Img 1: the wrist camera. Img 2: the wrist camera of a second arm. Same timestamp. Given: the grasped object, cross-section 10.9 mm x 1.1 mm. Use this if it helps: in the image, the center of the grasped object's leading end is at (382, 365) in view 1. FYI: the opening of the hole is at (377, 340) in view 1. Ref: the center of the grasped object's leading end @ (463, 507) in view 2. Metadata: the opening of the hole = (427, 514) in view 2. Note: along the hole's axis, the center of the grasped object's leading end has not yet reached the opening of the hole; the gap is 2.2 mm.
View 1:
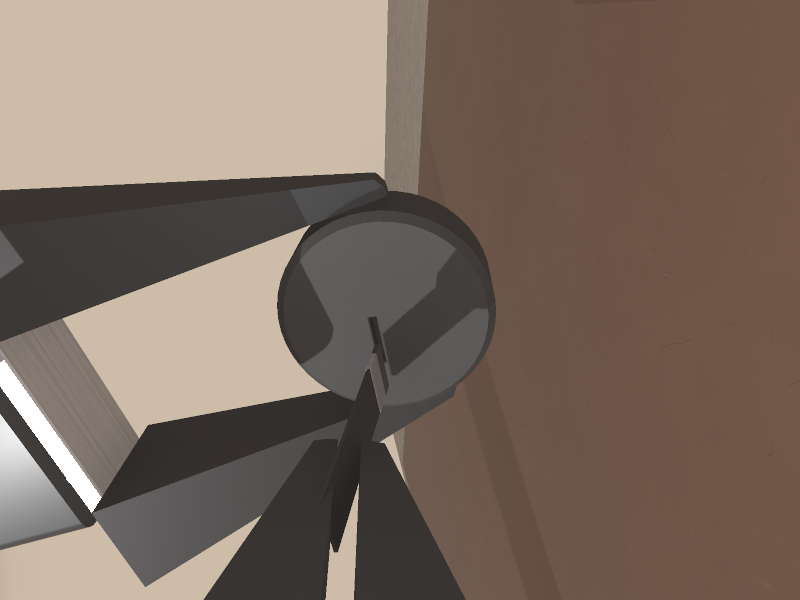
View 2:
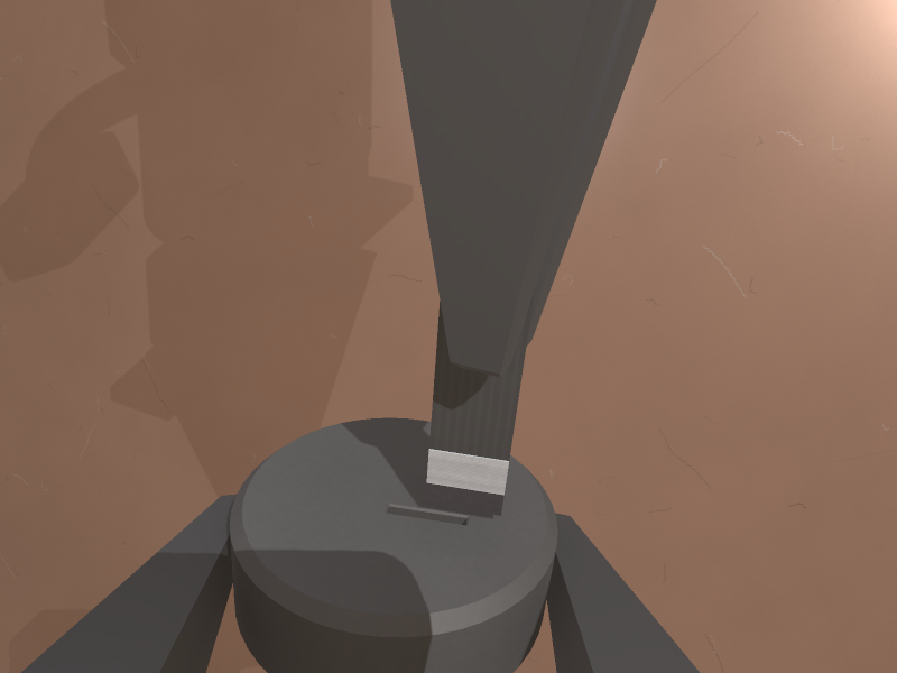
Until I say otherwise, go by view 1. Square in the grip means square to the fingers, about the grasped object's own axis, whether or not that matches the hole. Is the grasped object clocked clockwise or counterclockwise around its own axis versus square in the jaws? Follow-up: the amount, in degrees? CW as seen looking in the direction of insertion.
15 degrees counterclockwise
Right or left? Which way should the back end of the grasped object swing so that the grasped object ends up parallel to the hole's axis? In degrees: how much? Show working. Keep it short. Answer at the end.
Tip at (382, 365)
30 mm back along its center line: (351, 456)
If it were straight, that would be at (369, 454)
The difference has a component of 17.1 px left
At about 5.61 px/mm, that's 17.1 / 5.61 = 3.0 mm
Its back end leans asin(3.0 / 30) = 6° that way, so its tip points right
Final answer: 6 degrees right
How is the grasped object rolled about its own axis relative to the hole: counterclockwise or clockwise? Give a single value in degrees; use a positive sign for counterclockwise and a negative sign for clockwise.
-1
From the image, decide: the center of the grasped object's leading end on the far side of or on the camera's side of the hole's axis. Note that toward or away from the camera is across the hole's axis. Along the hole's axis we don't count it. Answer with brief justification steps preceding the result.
View 1: tip at (382, 365), hole at (377, 340)
View 2: tip at (463, 507), hole at (427, 514)
Let g be the gap along the axis, d the offset away from view 1's camera, and s the offset to the right in view 1
s ≈ 1.8 mm
In view 1 it looks 5.2 mm out along the axis: 0.5 g + 0.87 d - 0.01 s = 5.2
In view 2 it looks 1.4 mm out along the axis: 0.77 g - 0.27 d + 0.57 s = 1.4
Solving: g = 2.2 mm, d = 4.8 mm
Final answer: far side
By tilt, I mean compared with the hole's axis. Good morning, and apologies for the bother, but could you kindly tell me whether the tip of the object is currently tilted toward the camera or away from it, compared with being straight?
Toward
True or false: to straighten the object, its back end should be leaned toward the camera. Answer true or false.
true
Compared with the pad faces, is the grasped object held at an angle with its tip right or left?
right
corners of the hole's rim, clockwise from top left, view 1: (368, 318), (376, 317), (386, 362), (379, 363)
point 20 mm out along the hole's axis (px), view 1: (369, 391)
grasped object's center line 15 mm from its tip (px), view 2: (472, 424)
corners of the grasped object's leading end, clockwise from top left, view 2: (426, 498), (501, 510), (501, 516), (425, 503)
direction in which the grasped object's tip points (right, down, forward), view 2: [-0.07, 0.85, 0.52]
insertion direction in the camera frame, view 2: [-0.08, 0.90, 0.42]
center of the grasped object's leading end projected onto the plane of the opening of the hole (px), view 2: (462, 519)
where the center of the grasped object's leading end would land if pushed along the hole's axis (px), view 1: (382, 360)
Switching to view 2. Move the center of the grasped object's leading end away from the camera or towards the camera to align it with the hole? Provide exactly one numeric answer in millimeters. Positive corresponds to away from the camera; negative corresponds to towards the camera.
0.3
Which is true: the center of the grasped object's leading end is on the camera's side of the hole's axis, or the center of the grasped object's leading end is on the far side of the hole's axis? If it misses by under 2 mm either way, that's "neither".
neither
